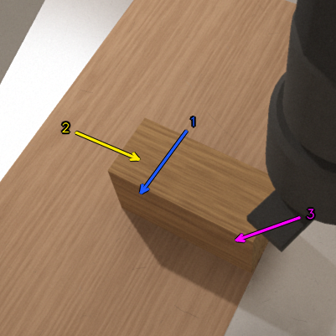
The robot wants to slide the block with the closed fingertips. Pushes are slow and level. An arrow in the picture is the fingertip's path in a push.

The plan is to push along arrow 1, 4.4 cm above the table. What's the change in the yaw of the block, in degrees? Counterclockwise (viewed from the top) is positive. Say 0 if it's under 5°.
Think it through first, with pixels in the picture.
The push goes from (186, 131) to (141, 192).
In the picture, it goes mostly down.
The center of mass is at (198, 195). Projected to the push's height, it's at (197, 191).
The push's line passes left of the center of mass.
Pushing down, left of the center of mass, turns it counterclockwise.
Answer: 45
